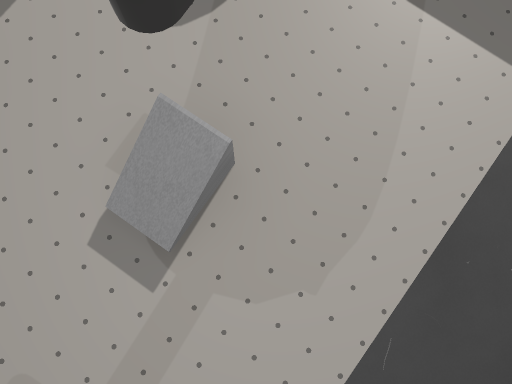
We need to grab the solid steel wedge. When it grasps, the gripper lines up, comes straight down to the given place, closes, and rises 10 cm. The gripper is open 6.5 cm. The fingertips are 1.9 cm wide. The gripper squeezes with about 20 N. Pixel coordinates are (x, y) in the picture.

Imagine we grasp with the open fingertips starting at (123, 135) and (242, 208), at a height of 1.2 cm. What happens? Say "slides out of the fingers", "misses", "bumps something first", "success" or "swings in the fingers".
success
